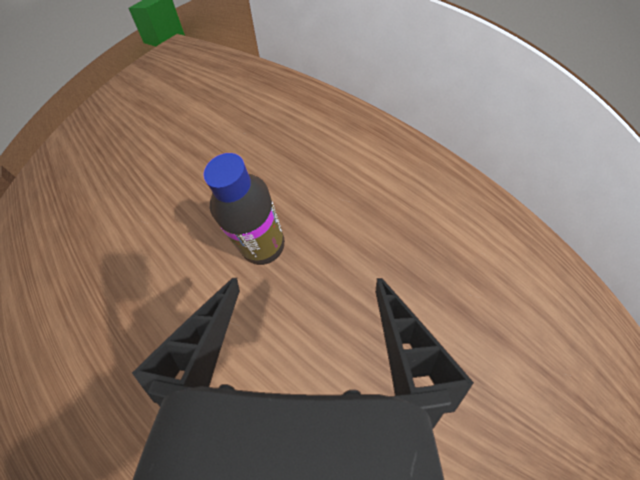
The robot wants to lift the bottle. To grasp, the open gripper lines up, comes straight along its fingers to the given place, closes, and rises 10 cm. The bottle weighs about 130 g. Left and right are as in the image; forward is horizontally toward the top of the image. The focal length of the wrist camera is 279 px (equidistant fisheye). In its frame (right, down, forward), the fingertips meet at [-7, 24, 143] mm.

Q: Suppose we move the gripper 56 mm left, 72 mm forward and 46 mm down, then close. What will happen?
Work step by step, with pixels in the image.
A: Open fingertips: [201, 210] and [287, 208]
Their height above the table: 73 mm
Way in: clear.
The fingers overlap it by 28 mm from their tips.
Width at the pads: 46 mm
Once gripped, the pads press on it head-on.
Weight: about 130 g
Center of mass: [249, 219]
The pads can hold that.
Answer: It's held firmly, and lifts cleanly.

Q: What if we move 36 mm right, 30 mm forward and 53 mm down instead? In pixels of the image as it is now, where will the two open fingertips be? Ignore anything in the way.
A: [310, 263] and [407, 262]

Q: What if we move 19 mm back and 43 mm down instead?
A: [255, 327] and [366, 328]

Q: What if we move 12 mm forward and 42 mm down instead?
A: [257, 282] and [364, 282]

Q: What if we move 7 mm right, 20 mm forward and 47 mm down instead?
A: [269, 272] and [372, 272]

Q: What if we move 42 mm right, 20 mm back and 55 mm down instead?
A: [318, 332] and [420, 328]

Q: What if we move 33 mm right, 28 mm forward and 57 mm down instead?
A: [307, 267] and [403, 265]

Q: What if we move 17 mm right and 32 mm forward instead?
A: [272, 229] and [400, 229]

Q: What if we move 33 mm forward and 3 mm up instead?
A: [243, 226] and [372, 225]
